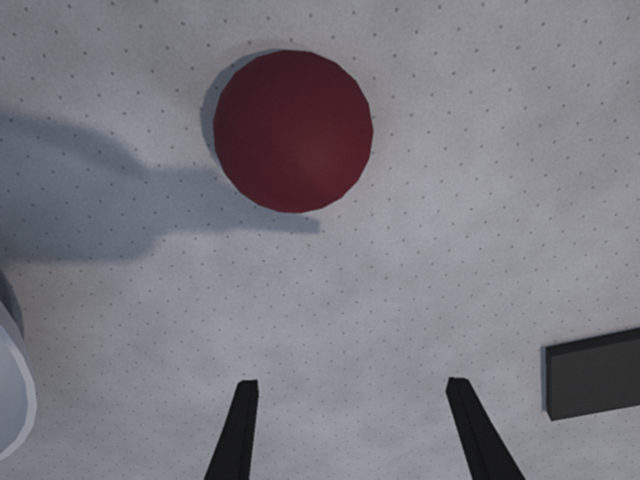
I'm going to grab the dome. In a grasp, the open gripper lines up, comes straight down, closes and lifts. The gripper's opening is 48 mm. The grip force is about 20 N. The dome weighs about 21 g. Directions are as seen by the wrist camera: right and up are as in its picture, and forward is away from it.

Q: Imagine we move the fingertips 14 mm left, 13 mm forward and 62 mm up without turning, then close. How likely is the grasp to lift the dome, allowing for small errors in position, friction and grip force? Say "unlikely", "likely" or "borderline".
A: unlikely

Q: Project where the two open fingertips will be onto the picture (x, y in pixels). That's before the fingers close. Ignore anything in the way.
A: (214, 153) and (382, 152)
